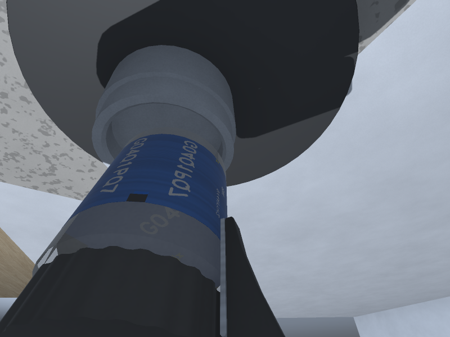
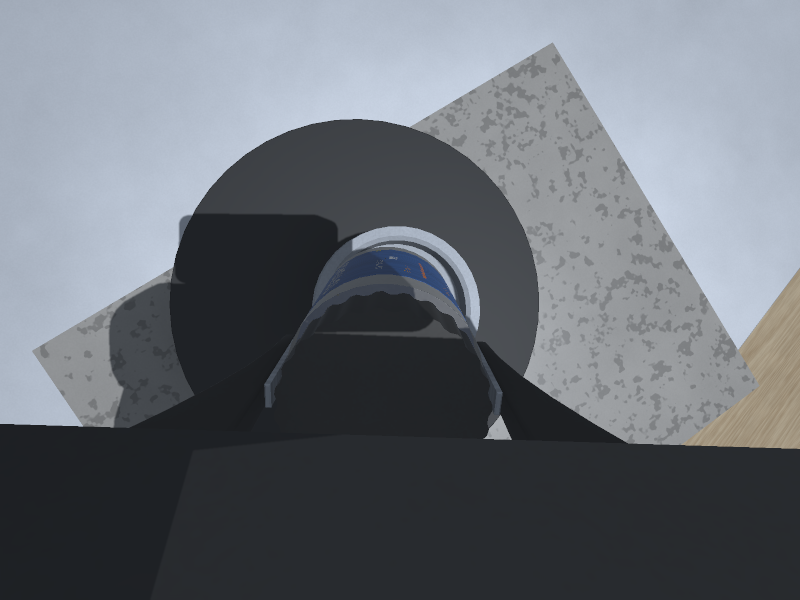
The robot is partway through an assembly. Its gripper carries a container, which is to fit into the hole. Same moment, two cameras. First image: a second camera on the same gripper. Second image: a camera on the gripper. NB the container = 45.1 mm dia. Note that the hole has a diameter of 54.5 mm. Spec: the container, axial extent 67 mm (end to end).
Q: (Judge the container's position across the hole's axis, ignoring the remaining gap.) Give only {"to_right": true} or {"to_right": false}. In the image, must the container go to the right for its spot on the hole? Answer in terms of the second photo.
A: {"to_right": true}
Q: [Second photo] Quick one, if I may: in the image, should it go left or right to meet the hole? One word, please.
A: right
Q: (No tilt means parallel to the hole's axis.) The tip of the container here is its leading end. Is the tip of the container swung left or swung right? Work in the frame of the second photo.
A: It's swung right.
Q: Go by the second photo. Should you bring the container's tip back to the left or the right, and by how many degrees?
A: The left, 5°
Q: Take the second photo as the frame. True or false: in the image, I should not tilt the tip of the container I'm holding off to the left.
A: False
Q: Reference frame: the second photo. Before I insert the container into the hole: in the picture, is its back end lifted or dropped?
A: Dropped
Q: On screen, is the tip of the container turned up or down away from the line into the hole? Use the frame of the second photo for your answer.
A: up
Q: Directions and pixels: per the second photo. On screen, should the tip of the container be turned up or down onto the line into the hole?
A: down
